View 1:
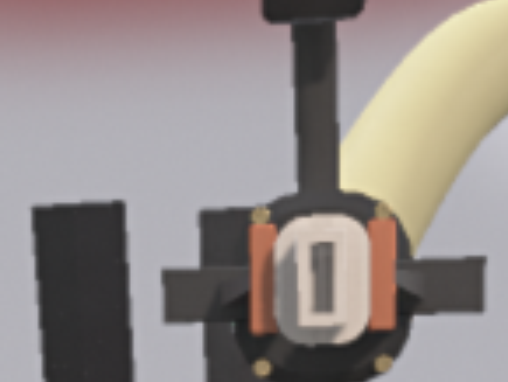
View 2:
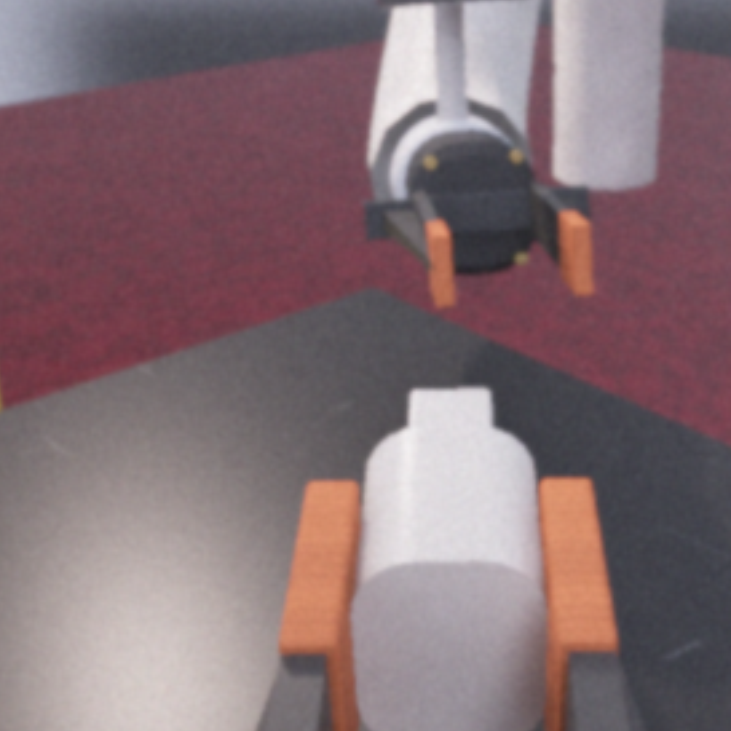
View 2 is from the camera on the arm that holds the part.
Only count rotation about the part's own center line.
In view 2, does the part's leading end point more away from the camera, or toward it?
away
